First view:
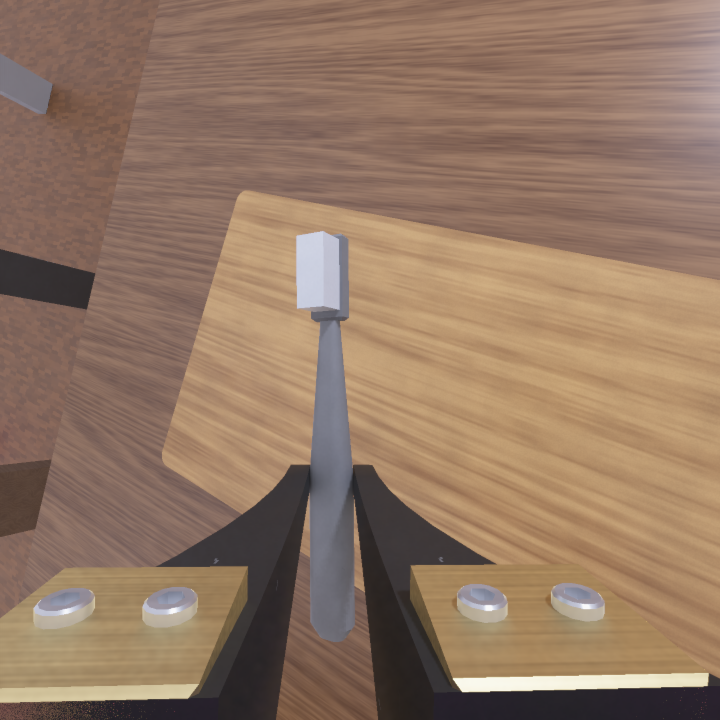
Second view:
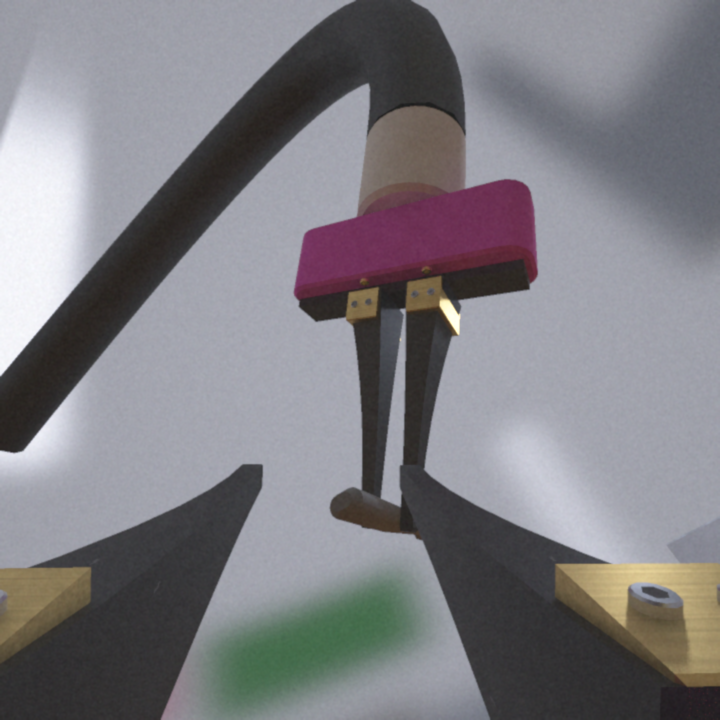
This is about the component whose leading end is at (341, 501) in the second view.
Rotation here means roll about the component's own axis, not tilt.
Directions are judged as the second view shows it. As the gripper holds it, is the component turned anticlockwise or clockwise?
Anticlockwise

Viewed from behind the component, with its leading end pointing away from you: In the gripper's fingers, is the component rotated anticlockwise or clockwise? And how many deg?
Clockwise, 30°

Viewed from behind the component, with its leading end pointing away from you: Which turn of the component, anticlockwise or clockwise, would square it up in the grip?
Anticlockwise

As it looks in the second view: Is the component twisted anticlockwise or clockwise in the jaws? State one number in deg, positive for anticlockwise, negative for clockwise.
30
